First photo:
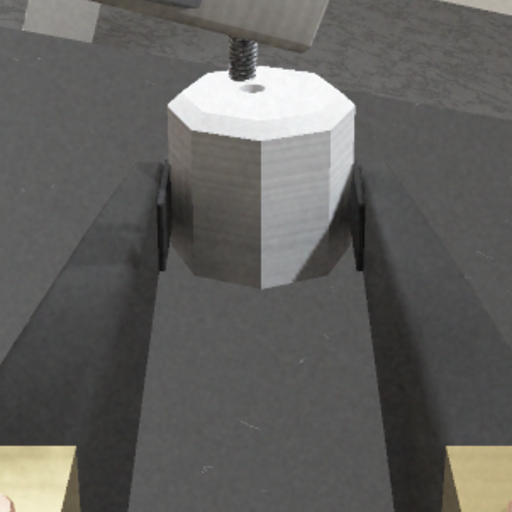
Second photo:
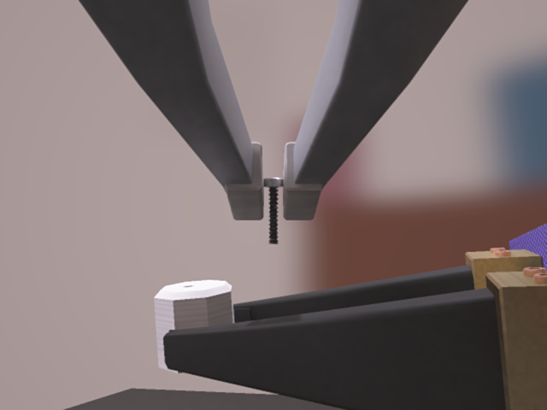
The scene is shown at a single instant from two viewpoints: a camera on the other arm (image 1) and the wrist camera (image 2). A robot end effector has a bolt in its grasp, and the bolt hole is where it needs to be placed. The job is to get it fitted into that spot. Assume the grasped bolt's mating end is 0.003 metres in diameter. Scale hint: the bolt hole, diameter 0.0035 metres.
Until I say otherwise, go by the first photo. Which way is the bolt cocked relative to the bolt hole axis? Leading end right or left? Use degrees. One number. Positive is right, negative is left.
-1.8
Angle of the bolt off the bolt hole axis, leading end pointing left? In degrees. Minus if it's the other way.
1.8
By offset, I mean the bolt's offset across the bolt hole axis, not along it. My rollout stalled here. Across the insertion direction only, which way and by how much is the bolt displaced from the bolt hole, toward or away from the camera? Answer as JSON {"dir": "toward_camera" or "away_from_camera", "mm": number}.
{"dir": "toward_camera", "mm": 28}
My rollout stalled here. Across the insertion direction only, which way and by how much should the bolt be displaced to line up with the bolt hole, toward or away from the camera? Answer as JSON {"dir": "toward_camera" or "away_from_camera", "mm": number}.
{"dir": "away_from_camera", "mm": 28}
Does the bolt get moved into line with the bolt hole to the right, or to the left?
right
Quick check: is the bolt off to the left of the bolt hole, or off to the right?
It's off to the left.
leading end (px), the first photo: x=242, y=77
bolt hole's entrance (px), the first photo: x=252, y=88
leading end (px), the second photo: x=273, y=244
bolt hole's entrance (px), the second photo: x=188, y=286
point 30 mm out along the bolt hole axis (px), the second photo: x=181, y=187
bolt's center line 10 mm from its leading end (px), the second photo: x=273, y=208
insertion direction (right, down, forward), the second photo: [0.07, 1.00, -0.02]
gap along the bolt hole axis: 11 mm
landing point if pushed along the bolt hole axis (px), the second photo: x=276, y=285
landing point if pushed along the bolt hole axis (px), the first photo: x=242, y=178
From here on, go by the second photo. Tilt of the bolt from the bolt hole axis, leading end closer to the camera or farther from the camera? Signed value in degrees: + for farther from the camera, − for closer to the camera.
-0.1
